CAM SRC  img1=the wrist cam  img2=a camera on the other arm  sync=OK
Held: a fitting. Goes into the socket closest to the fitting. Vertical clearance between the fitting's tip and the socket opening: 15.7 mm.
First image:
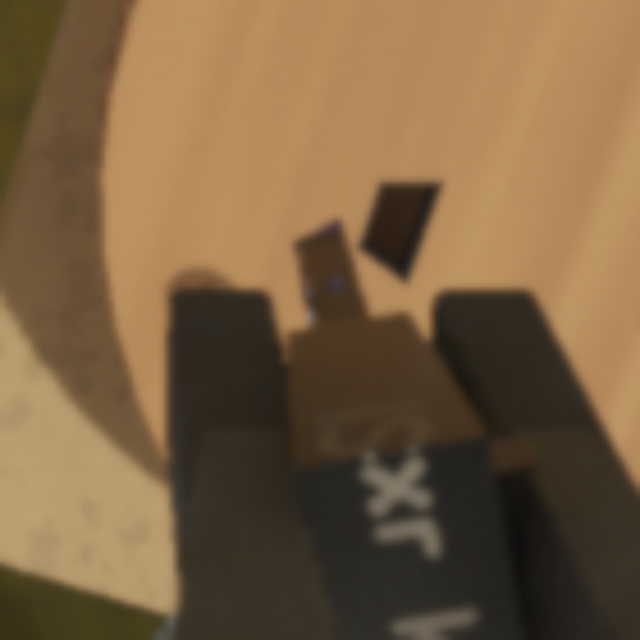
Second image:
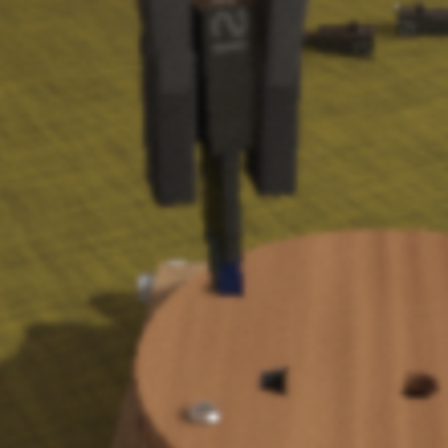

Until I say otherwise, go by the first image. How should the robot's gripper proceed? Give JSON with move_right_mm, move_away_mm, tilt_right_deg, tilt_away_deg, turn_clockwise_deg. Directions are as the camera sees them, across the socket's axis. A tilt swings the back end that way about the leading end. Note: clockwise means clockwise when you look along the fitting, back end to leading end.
{"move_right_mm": 5.5, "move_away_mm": 4.6, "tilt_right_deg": 0, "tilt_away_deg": 3, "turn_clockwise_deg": 28}
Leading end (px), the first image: (323, 270)
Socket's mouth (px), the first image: (397, 224)
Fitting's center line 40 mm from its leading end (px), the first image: (408, 573)
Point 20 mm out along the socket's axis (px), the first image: (442, 340)
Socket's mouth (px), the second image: (273, 380)
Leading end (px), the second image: (225, 290)
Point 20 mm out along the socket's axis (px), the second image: (273, 267)
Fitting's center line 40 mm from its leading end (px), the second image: (212, 15)
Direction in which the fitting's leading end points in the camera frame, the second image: [-0.01, 0.85, 0.53]
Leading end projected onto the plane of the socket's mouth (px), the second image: (227, 377)
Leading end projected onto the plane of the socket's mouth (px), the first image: (301, 186)
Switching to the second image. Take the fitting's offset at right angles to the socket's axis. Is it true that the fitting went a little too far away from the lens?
Yes
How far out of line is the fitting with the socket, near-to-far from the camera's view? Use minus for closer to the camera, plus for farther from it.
+1.0 mm
